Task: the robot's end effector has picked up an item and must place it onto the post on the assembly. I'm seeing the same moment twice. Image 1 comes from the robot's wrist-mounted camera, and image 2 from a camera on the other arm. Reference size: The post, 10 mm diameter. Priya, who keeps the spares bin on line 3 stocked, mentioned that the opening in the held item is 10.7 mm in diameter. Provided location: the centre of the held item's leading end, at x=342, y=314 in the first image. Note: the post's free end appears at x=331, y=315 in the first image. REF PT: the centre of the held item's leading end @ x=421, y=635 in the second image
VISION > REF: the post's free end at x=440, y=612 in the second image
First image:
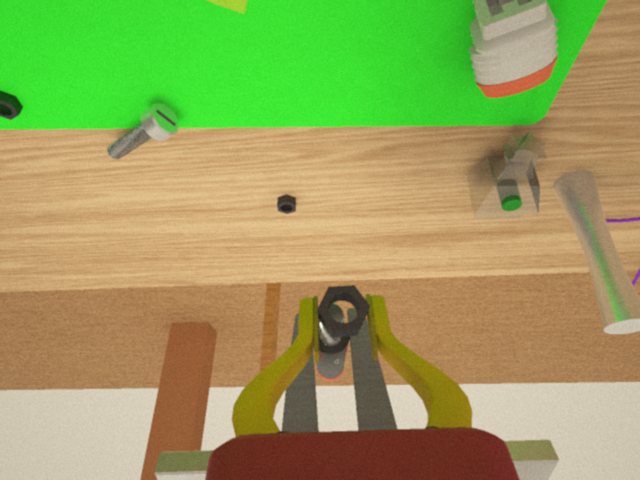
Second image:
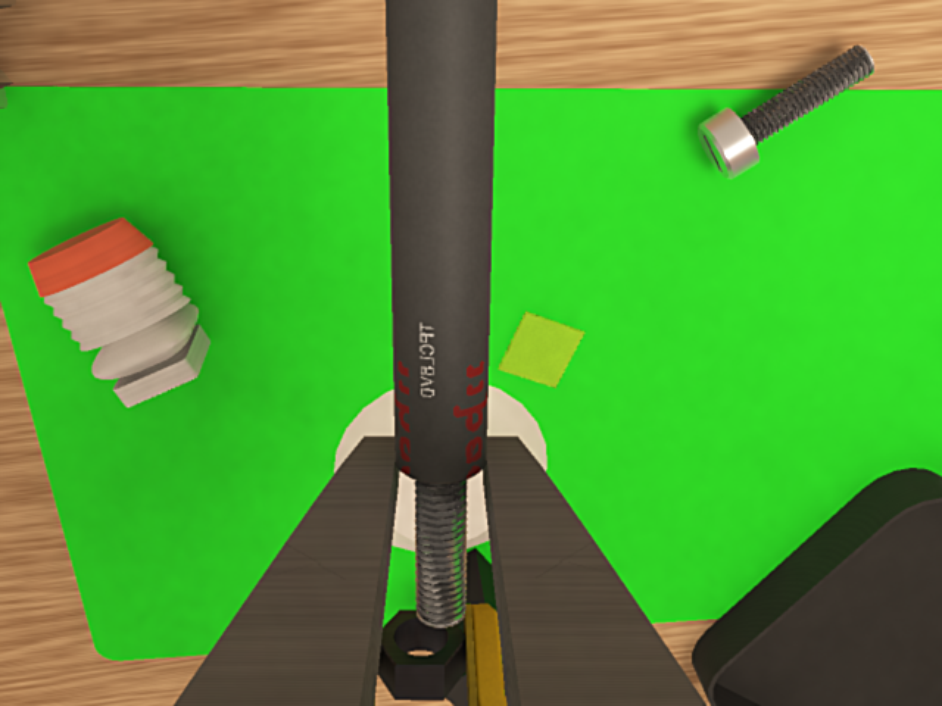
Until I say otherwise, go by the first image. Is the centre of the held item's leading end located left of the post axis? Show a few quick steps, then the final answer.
Leading end at x=342, y=314, post at x=331, y=315
Gap along the axis ≈ 4.5 mm
Pushed straight on, it lands at x=341, y=318
Its miss has a component of 10.6 px right
Scale that way ≈ 2.69 px/mm
Offset = 10.6 / 2.69 = 3.9 mm
=> no
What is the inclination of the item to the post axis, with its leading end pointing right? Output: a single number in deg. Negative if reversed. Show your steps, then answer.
Leading end at x=342, y=314
10 mm back along its center line: x=343, y=306
If it were straight, that would be at x=343, y=307
The difference has a component of 0.8 px right
At about 2.92 px/mm, that's 0.8 / 2.92 = 0.3 mm
Its back end leans asin(0.3 / 10) = 2° that way, so its leading end points left
=> -2
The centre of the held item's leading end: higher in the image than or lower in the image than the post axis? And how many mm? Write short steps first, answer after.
Leading end at x=342, y=314, post at x=331, y=315
Gap along the axis ≈ 4.5 mm
Pushed straight on, it lands at x=341, y=318
Its miss has a component of 2.8 px down in the image
Scale that way ≈ 2.63 px/mm
Offset = 2.8 / 2.63 = 1.1 mm
=> 1.1 mm lower
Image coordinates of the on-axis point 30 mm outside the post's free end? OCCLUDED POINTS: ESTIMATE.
x=331, y=290
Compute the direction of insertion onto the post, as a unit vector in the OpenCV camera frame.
[0.02, 0.42, 0.91]
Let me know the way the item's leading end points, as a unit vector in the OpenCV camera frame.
[-0.01, 0.44, 0.90]
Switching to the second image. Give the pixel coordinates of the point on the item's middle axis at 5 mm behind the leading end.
x=420, y=655
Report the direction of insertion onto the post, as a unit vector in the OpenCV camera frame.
[0.01, -0.94, -0.35]
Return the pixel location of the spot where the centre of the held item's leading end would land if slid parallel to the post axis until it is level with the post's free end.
x=421, y=617
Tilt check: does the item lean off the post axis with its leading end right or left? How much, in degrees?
2 degrees right
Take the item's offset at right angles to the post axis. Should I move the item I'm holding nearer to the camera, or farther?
I should move it farther.
